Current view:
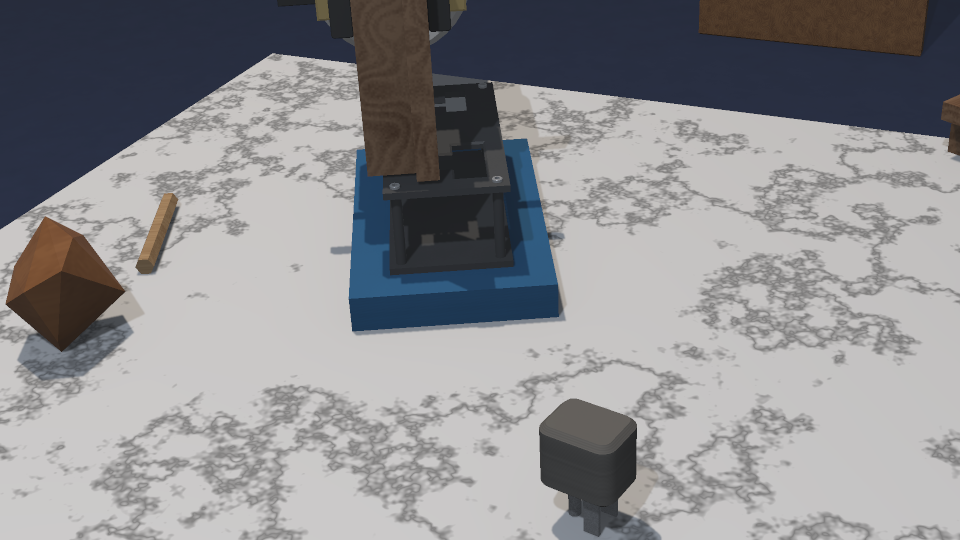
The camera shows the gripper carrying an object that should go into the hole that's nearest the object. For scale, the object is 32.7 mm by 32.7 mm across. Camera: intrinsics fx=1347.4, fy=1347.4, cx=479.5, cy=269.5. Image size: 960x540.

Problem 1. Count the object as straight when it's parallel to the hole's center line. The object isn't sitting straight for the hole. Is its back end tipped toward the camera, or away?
Away
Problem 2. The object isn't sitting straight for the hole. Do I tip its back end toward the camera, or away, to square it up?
Toward
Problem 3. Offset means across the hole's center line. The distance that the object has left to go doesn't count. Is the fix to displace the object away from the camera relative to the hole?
Yes
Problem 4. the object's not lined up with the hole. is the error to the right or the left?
to the left
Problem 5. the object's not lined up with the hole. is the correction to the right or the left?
to the right
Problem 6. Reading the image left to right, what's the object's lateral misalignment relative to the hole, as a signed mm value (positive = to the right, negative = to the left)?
-19.5 mm
